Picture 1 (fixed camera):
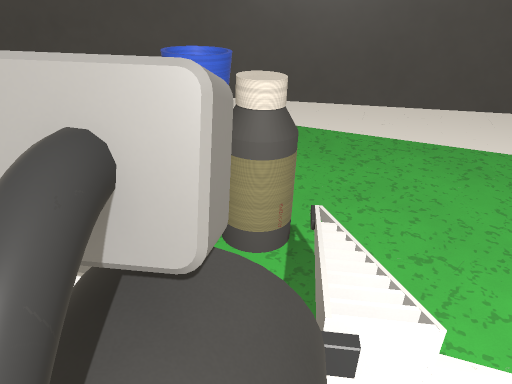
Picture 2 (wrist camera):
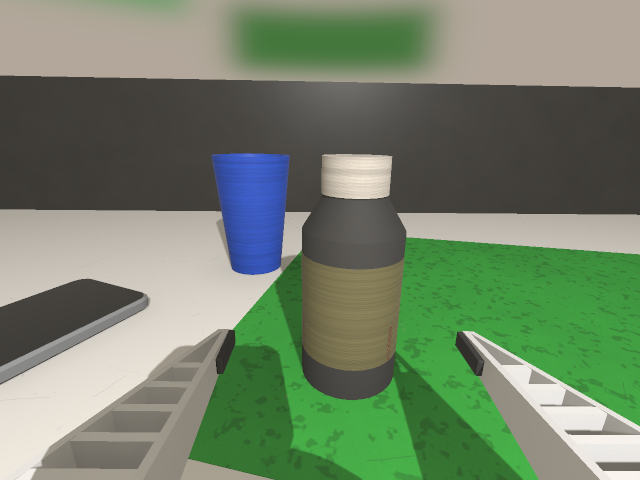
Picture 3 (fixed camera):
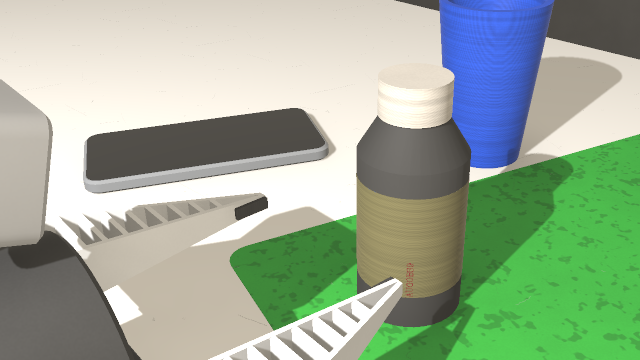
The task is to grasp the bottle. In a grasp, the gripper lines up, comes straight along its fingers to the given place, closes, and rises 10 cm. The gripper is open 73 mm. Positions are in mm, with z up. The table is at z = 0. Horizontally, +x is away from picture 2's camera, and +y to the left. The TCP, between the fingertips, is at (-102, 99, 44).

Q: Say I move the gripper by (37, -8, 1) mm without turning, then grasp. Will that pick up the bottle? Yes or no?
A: Yes
